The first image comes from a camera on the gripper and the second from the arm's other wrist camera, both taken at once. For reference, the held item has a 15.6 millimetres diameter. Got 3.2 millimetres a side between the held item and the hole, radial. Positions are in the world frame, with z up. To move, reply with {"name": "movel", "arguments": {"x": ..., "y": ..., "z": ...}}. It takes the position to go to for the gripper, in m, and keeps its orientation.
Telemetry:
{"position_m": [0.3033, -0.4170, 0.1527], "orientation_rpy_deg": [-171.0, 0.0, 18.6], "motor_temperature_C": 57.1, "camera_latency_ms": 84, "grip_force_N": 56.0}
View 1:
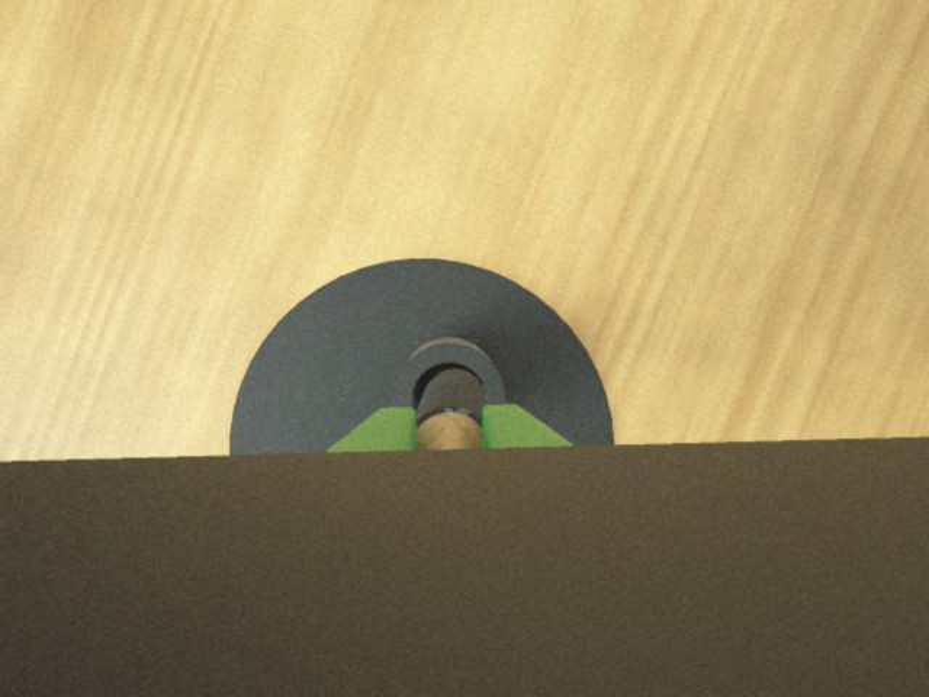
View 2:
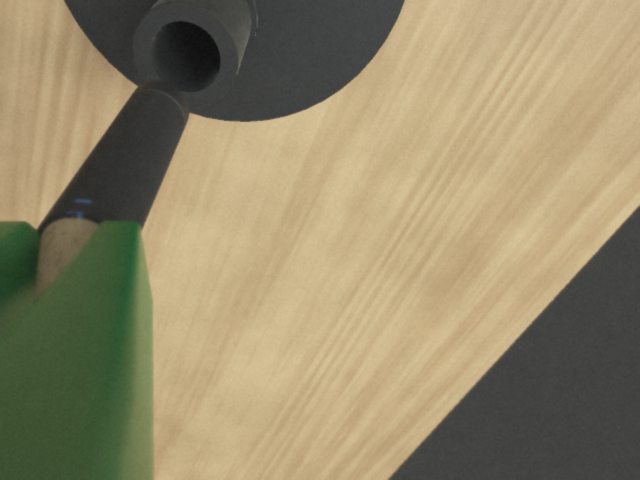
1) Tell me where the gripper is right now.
[0.3033, -0.4170, 0.1527]

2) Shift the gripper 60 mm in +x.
{"name": "movel", "arguments": {"x": 0.3633, "y": -0.4170, "z": 0.1527}}

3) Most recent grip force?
56.0 N
